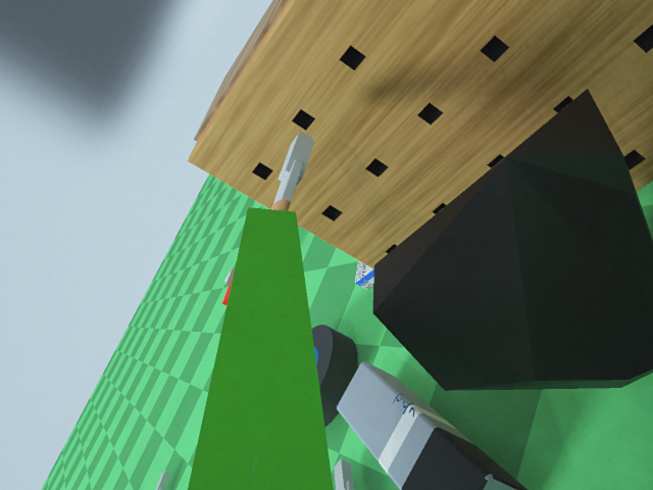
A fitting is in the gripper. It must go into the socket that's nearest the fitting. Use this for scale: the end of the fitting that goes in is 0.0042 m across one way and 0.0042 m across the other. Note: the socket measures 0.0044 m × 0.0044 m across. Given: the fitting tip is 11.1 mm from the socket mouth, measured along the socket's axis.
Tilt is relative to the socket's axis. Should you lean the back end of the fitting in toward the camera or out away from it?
toward
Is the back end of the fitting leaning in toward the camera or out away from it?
away
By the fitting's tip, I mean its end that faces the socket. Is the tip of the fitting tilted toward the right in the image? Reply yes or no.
yes
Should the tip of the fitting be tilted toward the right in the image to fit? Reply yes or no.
no
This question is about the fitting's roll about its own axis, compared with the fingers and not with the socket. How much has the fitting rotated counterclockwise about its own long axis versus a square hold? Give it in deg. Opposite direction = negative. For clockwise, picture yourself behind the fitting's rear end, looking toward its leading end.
-20
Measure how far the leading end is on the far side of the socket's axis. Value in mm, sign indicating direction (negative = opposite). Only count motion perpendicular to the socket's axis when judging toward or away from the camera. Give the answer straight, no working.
-3
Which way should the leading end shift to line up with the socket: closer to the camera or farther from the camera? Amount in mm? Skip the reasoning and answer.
farther, 3 mm
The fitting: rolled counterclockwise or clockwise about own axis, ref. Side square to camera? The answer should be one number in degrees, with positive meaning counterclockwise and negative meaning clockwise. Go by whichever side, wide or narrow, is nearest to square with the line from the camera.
-13
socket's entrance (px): x=303, y=119
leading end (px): x=304, y=137
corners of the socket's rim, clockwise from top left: x=300, y=108, x=315, y=118, x=306, y=130, x=291, y=121
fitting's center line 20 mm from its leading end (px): x=281, y=204
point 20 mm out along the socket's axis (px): x=290, y=167
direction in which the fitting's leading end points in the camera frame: [0.23, -0.82, 0.53]
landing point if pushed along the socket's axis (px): x=311, y=112
